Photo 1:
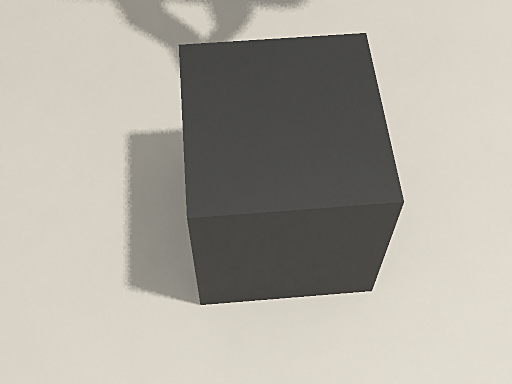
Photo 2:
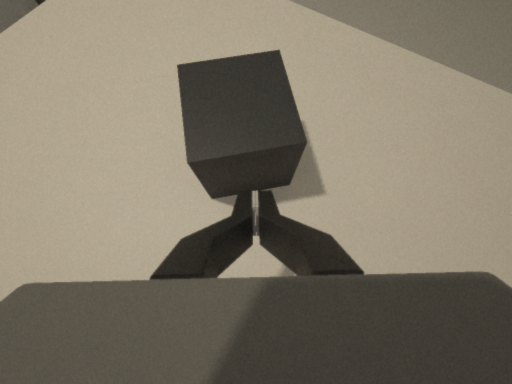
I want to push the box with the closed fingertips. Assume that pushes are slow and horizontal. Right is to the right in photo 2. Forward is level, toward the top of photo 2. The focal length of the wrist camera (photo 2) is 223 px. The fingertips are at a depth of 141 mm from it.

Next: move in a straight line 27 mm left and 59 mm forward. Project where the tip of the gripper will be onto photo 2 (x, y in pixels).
(217, 124)

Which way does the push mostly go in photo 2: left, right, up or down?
up

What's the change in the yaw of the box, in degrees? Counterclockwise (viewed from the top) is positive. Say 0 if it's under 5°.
-20

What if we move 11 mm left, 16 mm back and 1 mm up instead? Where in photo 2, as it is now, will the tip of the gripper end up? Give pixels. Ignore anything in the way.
(237, 229)

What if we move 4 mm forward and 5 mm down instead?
(255, 201)

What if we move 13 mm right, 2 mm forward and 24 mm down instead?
(273, 210)

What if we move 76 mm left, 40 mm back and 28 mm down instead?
(146, 271)
